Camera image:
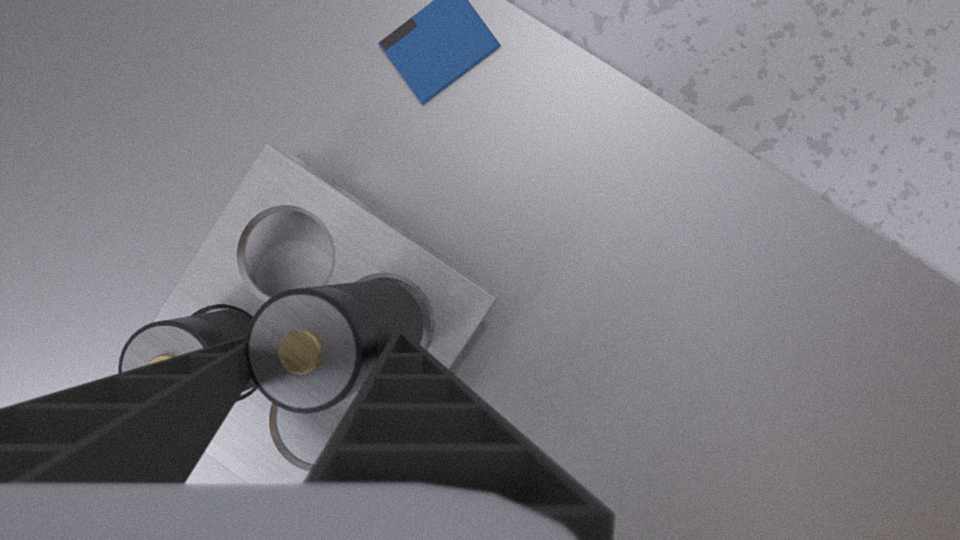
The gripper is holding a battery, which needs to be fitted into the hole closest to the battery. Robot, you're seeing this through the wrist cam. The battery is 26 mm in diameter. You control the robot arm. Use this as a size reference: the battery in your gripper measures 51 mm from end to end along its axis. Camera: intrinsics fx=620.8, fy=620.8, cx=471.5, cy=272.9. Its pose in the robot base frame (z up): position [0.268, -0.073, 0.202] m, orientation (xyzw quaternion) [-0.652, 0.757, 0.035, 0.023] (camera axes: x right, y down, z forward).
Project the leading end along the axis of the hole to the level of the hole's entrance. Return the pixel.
(383, 323)

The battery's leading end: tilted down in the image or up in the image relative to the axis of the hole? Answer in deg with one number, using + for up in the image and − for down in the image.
0

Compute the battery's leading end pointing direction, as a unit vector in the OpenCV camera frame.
[0.18, -0.03, 0.98]

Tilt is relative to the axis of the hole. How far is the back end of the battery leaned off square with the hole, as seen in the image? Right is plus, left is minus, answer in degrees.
-5°

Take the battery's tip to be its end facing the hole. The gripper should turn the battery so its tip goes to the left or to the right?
So the tip goes to the left.

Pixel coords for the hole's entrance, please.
(383, 324)

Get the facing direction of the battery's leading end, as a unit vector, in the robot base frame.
[-0.01, -0.10, -1.00]

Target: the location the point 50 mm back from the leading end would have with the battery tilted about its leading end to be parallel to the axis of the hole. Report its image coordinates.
(323, 351)

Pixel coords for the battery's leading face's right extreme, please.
(424, 326)

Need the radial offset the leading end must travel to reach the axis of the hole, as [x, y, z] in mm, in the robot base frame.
[-0.2, 0.0, 0.0]

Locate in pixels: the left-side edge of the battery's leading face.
(336, 324)

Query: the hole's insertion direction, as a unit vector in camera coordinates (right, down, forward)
[0.08, -0.02, 1.00]

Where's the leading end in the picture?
(379, 325)
